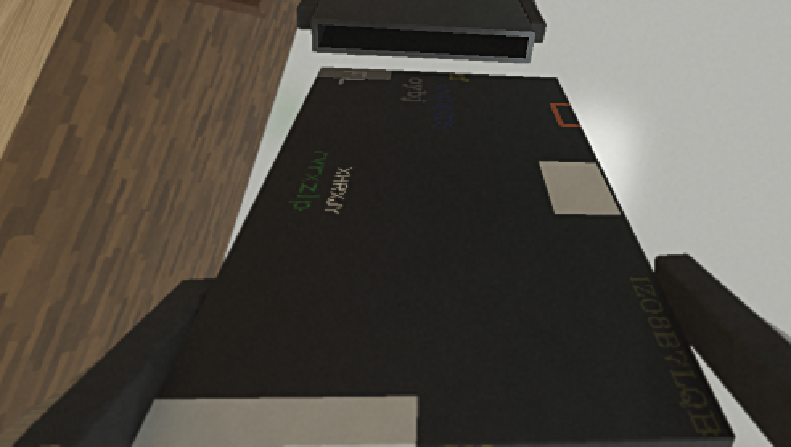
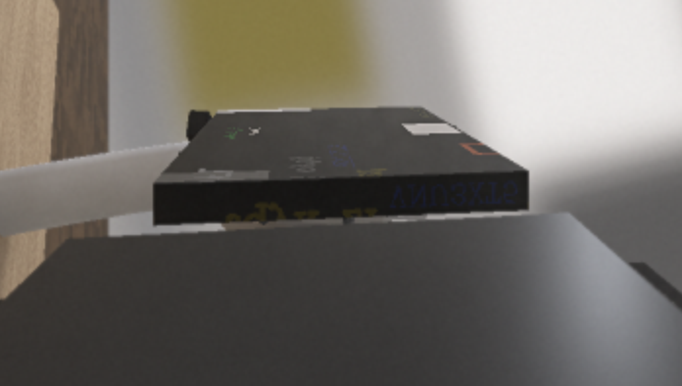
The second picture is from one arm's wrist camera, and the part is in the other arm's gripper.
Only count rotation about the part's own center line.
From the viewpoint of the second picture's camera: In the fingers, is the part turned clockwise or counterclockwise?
counterclockwise

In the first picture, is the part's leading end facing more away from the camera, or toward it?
away

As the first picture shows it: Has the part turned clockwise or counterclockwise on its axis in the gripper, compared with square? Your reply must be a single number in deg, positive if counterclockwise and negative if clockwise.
-4
